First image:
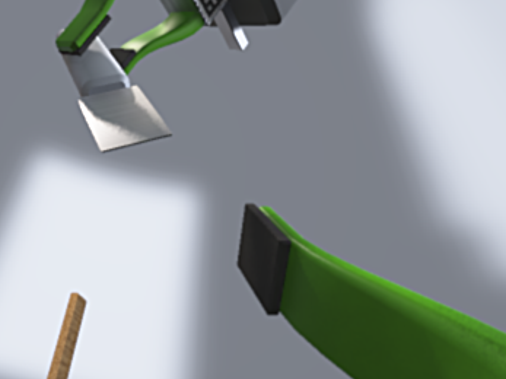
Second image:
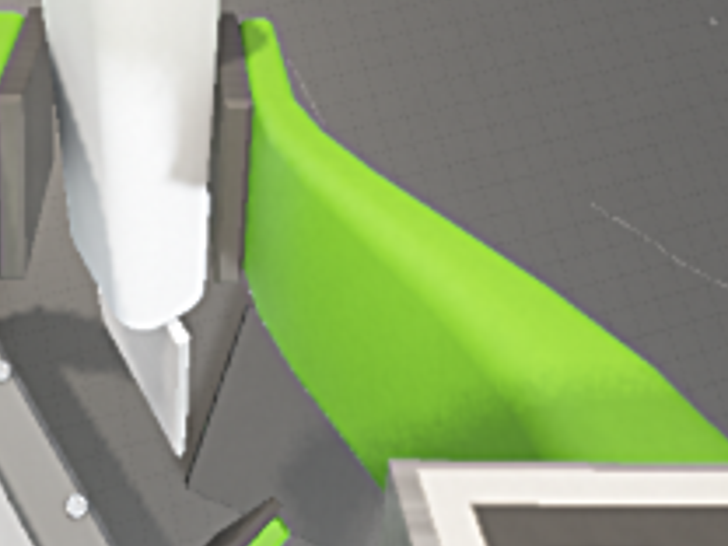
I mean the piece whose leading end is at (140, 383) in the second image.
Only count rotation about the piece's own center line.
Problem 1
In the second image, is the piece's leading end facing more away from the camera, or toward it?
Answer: away

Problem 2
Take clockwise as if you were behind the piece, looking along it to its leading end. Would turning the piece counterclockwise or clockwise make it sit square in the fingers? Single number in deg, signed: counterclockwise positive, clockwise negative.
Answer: -31

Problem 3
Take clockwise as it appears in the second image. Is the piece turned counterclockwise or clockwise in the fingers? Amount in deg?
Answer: 31° counterclockwise
